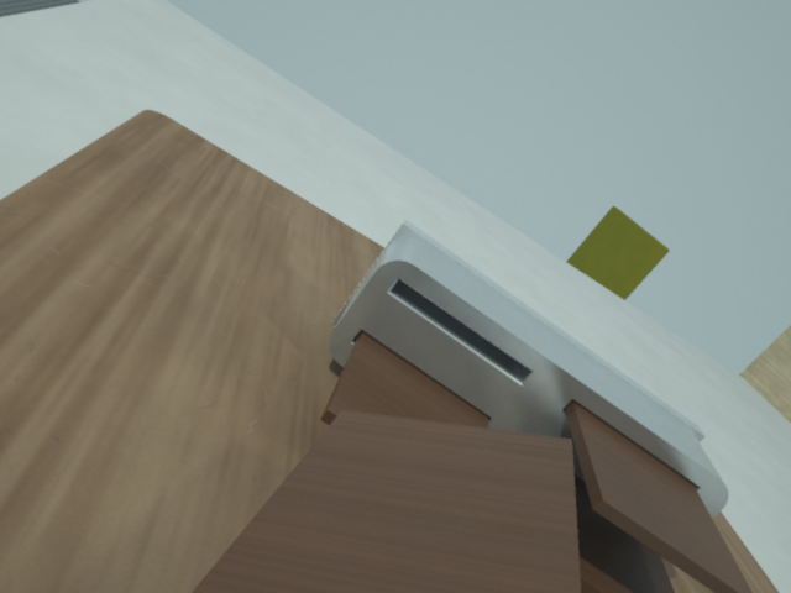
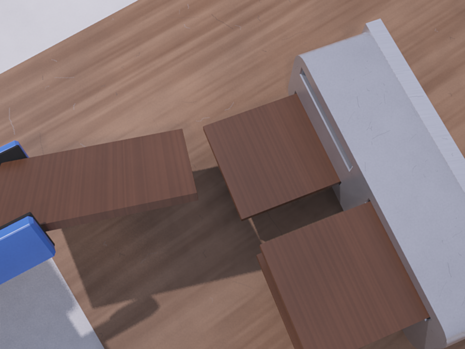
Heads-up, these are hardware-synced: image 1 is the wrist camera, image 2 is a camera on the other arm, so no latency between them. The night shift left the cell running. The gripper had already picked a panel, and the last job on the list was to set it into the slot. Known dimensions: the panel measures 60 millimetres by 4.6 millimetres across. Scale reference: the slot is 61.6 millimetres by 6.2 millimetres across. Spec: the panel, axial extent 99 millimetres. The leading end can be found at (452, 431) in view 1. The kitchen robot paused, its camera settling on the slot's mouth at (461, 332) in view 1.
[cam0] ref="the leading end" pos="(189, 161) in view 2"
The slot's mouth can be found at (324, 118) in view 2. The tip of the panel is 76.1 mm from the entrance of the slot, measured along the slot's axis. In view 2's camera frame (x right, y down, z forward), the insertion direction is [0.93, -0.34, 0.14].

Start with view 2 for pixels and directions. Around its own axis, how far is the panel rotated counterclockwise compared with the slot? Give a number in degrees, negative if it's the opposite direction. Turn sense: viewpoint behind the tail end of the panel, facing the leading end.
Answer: 34

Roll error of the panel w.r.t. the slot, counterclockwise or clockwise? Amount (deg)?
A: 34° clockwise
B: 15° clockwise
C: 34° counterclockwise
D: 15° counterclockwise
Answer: C

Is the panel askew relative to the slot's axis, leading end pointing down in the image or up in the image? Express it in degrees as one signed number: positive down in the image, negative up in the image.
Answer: 9

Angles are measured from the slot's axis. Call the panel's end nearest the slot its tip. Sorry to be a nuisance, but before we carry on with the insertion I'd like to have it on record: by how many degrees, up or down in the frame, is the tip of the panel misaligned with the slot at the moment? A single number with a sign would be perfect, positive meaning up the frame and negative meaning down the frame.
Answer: -9°

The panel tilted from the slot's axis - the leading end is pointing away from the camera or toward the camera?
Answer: Toward
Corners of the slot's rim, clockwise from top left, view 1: (398, 279), (532, 372), (522, 383), (389, 292)
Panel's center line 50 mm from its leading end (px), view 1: (410, 544)
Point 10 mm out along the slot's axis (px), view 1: (460, 342)
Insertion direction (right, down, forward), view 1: [0.12, -0.32, 0.94]
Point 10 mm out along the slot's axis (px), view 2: (307, 124)
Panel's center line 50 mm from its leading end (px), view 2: (91, 180)
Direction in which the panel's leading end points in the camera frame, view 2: [0.98, -0.20, 0.10]
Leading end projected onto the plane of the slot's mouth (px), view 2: (323, 112)
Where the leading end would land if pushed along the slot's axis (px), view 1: (458, 325)
